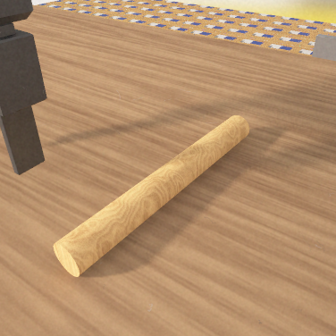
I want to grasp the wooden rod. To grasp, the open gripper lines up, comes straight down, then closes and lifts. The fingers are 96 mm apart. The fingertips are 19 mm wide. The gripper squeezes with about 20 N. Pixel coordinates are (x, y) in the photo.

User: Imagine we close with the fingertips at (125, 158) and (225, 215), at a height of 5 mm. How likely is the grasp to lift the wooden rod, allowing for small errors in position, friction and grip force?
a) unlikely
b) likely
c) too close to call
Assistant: b
